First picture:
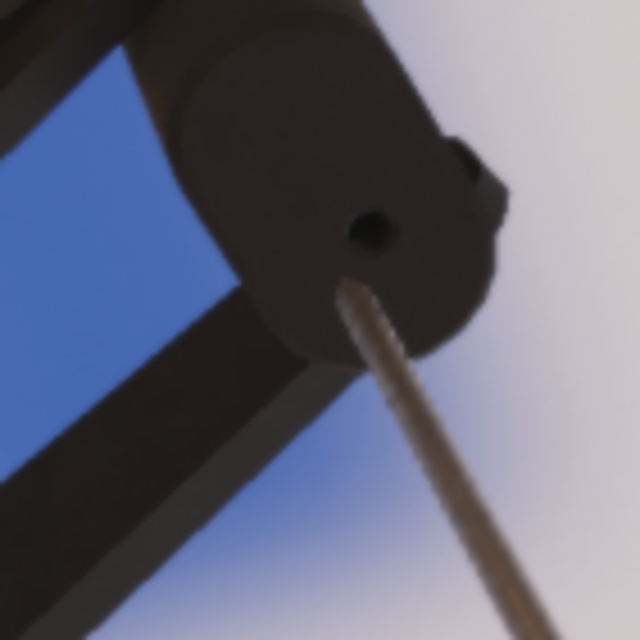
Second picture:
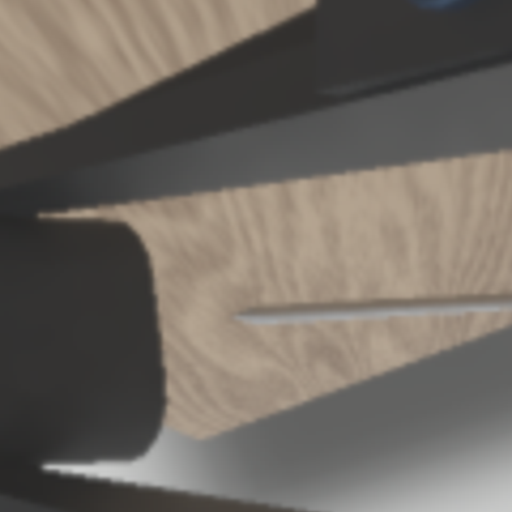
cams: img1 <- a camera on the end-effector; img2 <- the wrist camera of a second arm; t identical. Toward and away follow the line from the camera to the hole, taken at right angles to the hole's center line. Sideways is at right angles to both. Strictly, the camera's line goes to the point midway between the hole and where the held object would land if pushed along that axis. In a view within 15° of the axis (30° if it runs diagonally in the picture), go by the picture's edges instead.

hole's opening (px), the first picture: (371, 233)
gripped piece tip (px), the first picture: (343, 279)
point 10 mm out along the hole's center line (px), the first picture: (411, 309)
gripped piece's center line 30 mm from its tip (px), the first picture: (483, 538)
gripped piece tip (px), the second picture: (232, 316)
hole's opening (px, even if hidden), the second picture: (122, 368)
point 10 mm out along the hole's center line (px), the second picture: (205, 367)
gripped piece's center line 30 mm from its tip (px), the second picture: (449, 304)
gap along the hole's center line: 12.5 mm
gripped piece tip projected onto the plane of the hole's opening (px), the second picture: (128, 316)
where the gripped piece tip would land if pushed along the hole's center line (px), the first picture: (297, 185)
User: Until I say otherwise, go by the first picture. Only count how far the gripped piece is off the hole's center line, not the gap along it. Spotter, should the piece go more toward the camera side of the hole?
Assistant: No
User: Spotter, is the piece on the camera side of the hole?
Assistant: Yes
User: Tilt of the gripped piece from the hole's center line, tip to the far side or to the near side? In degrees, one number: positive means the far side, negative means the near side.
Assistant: 3
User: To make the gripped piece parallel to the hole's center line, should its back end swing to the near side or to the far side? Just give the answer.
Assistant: far side
